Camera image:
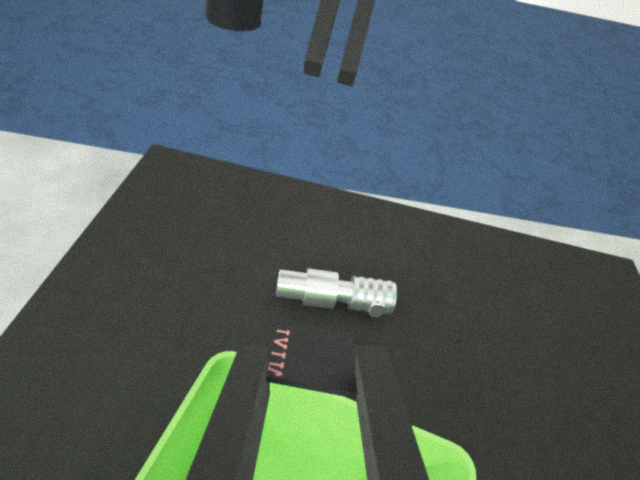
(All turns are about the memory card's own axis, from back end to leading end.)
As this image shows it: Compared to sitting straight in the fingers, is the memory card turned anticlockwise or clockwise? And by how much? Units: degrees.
clockwise, 12 deg
